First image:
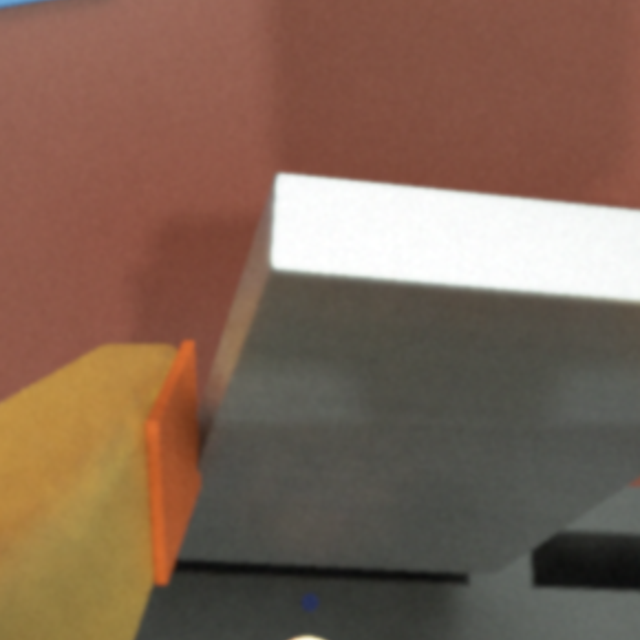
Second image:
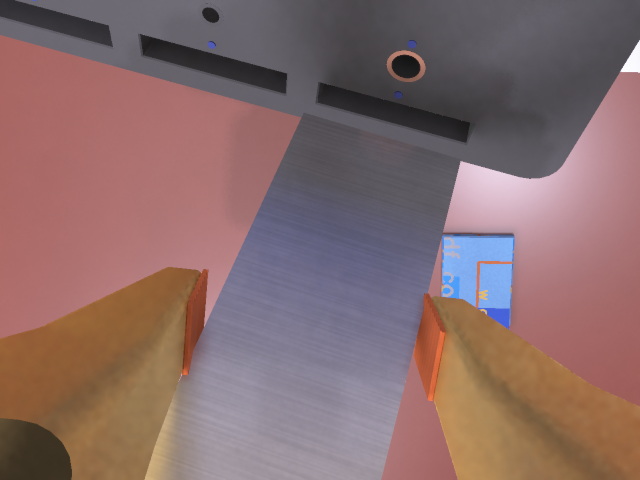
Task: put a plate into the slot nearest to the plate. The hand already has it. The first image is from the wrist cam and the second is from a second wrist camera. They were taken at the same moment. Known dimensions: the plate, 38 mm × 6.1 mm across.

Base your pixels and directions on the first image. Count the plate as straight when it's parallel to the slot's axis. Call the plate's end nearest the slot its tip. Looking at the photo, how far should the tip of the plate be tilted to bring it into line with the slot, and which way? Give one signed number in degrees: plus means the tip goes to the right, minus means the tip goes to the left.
2°
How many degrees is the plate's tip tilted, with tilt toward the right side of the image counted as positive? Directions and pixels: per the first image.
-2°
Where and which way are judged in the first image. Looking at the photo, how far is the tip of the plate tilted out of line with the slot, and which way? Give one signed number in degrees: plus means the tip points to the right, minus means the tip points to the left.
-2°
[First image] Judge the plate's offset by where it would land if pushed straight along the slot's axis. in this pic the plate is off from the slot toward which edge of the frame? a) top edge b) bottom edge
b
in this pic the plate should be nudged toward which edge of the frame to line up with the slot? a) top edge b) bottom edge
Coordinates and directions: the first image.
a
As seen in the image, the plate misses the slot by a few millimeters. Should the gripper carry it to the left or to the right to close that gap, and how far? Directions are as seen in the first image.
To the left, 1 mm
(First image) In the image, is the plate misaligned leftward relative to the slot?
No
